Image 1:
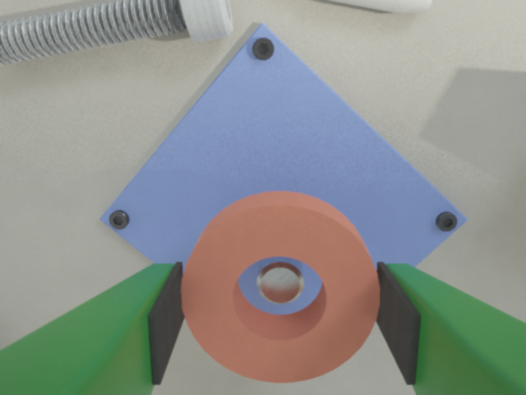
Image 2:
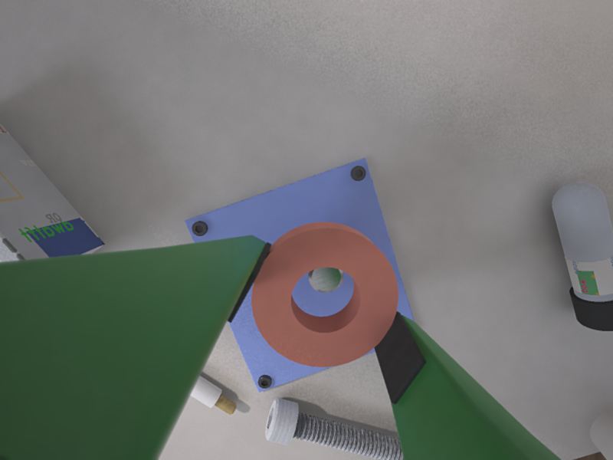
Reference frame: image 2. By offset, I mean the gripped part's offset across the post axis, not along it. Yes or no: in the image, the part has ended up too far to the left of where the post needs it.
Yes
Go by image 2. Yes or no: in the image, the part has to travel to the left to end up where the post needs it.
No
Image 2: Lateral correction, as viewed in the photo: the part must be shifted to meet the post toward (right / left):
Right
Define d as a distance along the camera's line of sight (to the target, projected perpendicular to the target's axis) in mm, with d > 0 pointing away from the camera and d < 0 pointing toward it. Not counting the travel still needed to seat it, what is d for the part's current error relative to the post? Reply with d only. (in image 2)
3
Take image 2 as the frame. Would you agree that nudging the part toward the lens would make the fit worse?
No
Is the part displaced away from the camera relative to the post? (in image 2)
Yes
